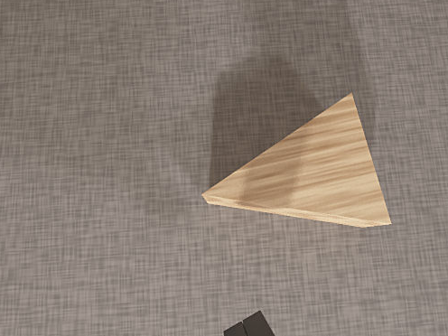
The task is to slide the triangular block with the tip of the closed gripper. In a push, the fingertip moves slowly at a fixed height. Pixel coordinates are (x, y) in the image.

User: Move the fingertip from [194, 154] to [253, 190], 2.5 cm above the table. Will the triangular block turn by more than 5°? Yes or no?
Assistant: Yes
